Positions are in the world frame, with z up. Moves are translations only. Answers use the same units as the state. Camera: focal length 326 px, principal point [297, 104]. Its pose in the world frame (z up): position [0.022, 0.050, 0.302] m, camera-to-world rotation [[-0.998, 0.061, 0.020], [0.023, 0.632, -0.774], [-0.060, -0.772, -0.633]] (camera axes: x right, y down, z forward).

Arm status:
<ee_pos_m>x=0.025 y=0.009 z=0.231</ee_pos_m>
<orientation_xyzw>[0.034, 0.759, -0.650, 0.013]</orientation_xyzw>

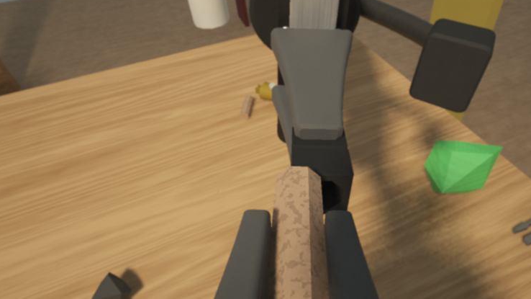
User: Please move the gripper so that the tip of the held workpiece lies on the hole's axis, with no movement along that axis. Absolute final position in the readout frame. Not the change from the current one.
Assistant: x=0.019 y=0.010 z=0.222
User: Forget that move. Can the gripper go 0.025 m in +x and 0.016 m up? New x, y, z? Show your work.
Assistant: Now at x=0.025 y=0.009 z=0.231
Move by x=0.025 y=0.000 z=0.016
x: 0.025 + 0.025 = 0.050
y: 0.009 + 0.000 = 0.009
z: 0.231 + 0.016 = 0.247
Answer: x=0.050 y=0.009 z=0.247
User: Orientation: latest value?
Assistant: [0.034, 0.759, -0.650, 0.013]
